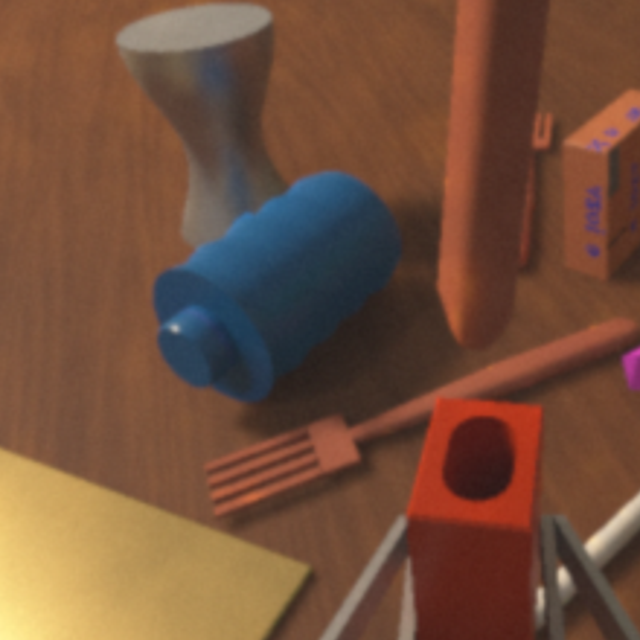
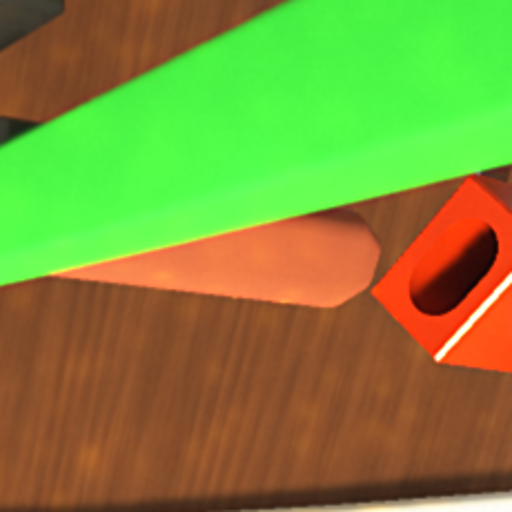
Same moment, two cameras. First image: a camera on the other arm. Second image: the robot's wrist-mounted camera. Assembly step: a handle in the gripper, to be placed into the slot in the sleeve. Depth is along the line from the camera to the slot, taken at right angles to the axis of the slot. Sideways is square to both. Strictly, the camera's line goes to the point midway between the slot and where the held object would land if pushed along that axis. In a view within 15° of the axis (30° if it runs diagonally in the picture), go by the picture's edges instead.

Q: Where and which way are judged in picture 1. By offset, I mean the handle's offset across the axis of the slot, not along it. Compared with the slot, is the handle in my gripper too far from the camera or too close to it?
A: It's too far from the camera.
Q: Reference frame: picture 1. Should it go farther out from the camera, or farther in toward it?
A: Farther in toward the camera, 1 mm.
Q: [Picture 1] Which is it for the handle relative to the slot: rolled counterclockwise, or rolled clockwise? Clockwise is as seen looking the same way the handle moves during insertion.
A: counterclockwise
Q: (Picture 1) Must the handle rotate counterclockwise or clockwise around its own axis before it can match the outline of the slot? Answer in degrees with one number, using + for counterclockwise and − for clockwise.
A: -26
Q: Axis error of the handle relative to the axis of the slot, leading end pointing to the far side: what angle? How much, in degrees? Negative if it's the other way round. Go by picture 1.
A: -4
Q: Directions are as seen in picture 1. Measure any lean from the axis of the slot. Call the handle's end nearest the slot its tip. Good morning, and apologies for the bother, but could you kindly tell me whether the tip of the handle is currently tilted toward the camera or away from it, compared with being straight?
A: Toward
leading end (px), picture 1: (471, 332)
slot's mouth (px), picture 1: (480, 456)
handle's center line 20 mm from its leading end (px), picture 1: (488, 160)
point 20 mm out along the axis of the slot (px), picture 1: (478, 319)
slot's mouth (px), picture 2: (452, 267)
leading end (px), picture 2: (363, 262)
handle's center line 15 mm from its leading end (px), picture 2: (265, 249)
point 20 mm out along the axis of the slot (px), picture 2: (350, 246)
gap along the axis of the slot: 17 mm
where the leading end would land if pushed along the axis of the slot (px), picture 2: (450, 280)
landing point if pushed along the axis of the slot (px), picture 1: (474, 447)
